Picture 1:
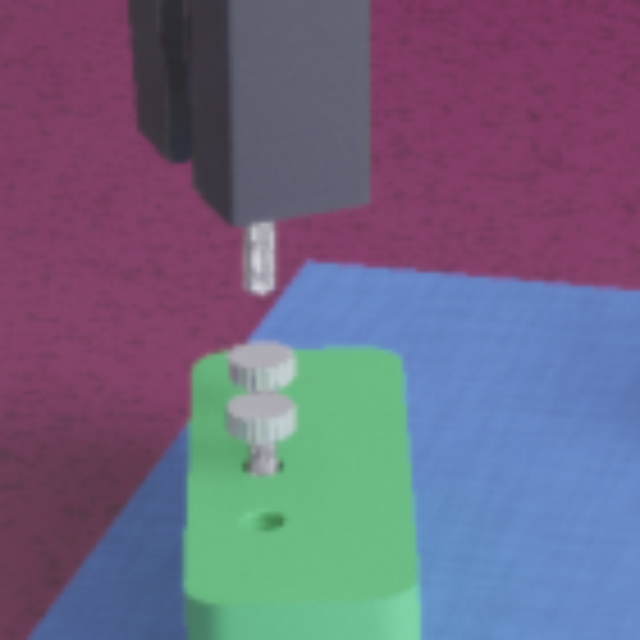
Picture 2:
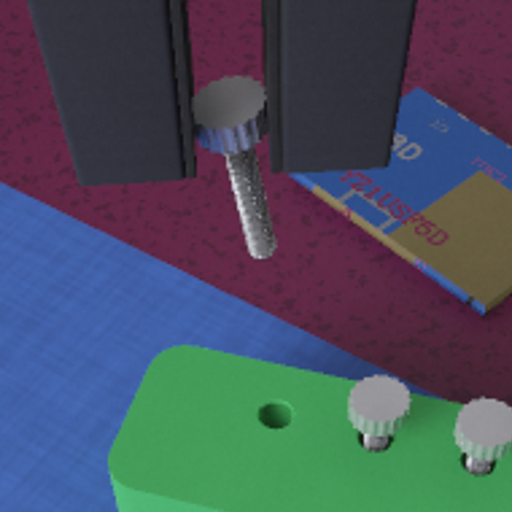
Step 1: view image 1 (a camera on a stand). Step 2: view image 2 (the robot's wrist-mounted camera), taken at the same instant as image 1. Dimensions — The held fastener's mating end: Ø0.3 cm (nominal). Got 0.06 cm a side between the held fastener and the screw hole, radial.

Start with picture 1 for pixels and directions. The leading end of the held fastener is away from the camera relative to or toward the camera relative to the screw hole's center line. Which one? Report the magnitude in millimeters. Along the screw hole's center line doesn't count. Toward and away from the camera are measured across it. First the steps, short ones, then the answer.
Picture 1: tip at [258, 286], screw hole at [262, 521]
Picture 2: tip at [263, 248], screw hole at [276, 414]
Let g be the gap along the axis, d the offset away from picture 1's camera, and s the offset to the right in picture 1
s ≈ 0.7 mm
In picture 1 it looks 23.6 mm out along the axis: 0.89 g + 0.46 d = 23.6
In picture 2 it looks -1.0 mm across the axis (right is positive): 0.96 d - 0.29 s = -1.0
Solving: g = 26.9 mm, d = -0.8 mm
Answer: Toward, 0.8 mm
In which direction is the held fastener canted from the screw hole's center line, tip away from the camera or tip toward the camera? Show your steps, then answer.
Tip at [258, 286]
10 mm back along its center line: [260, 200]
If it were straight, that would be at [254, 194]
The difference has a component of 5.8 px toward the camera
At about 3.85 px/mm, that's 5.8 / 3.85 = 1.5 mm
Its back end leans asin(1.5 / 10) = 9° that way, so its tip points away from the camera
Answer: Away
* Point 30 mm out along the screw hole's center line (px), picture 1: [250, 255]
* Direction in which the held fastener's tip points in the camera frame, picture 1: [-0.04, 0.82, 0.57]
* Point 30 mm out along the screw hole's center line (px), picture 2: [272, 223]
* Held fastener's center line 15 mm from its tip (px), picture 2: [233, 126]
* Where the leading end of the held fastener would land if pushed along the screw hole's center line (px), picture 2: [267, 417]
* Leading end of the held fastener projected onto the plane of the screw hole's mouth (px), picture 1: [269, 524]
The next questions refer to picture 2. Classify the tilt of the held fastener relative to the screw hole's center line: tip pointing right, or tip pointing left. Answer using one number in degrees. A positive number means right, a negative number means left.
9
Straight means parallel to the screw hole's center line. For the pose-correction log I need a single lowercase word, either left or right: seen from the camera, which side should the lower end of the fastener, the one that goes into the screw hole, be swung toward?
left
